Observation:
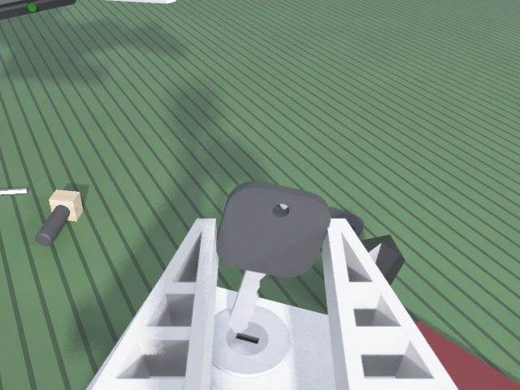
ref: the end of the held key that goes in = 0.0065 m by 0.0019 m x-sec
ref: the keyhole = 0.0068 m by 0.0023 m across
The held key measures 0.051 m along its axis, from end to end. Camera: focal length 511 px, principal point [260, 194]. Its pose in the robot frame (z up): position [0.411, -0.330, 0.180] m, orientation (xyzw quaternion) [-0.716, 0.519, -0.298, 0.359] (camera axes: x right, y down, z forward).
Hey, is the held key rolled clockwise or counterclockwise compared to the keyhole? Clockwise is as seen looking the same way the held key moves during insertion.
counterclockwise
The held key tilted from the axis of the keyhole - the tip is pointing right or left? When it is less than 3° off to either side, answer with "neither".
left
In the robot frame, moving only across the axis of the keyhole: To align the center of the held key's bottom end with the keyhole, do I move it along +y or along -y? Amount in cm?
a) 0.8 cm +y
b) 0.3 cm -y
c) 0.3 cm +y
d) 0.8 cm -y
b
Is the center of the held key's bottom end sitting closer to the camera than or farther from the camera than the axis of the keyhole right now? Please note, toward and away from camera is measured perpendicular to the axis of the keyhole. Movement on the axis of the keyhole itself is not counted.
farther
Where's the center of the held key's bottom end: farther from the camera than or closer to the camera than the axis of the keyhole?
farther
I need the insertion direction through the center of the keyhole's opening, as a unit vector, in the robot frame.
[0.00, 0.00, -1.00]
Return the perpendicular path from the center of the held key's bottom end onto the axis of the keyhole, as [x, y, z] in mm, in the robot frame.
[0.1, -3.2, 0.0]
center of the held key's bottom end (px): [237, 330]
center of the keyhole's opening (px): [247, 338]
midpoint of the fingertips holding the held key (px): [270, 236]
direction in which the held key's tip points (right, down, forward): [-0.26, 0.80, 0.54]
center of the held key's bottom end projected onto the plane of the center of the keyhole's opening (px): [237, 335]
